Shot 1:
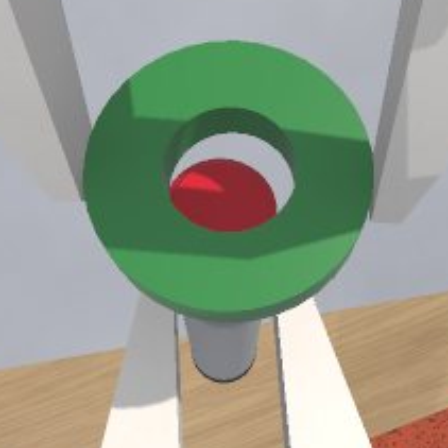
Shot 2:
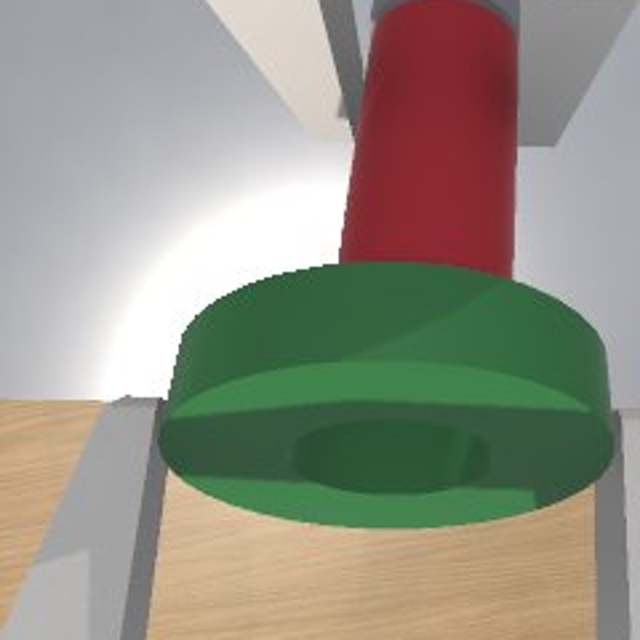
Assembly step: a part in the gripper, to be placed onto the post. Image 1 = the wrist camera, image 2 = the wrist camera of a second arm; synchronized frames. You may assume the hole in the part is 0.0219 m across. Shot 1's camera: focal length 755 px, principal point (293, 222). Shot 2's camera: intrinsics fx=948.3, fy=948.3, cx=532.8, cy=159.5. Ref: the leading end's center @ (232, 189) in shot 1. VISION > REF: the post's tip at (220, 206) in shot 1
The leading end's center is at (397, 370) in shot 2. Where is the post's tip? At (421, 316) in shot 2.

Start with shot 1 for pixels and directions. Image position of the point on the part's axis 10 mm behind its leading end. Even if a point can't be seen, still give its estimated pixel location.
(229, 168)

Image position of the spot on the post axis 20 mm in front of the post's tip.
(219, 159)

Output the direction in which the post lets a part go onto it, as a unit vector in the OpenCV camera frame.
[-0.08, 0.35, 0.93]

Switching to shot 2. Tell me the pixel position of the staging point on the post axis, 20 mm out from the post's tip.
(406, 491)

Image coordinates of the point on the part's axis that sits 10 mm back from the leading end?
(392, 457)

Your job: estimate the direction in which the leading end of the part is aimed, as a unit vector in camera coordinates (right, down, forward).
[-0.03, -0.79, 0.61]

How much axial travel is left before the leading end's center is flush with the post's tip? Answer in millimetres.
6.6 mm

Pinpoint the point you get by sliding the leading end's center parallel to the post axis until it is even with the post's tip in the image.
(403, 317)

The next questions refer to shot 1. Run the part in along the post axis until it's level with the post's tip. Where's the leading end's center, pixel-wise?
(232, 203)

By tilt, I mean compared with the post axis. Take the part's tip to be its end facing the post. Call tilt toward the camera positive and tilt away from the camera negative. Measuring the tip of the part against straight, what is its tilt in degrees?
-3°

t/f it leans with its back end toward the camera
true

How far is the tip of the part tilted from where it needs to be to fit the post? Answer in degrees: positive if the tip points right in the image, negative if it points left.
+2°

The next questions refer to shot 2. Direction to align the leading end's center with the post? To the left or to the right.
right

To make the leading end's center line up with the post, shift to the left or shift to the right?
right
